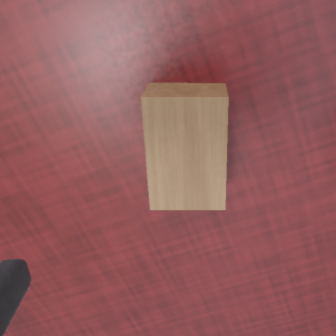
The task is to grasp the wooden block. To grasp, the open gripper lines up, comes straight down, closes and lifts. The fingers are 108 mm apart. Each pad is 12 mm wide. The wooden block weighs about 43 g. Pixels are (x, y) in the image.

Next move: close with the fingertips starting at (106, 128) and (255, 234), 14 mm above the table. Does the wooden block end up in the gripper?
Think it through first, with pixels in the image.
Way in: clear.
The fingers overlap it by 14 mm from their tips.
They meet a corner or a slope.
That's too steep for friction to hold.
Answer: No.
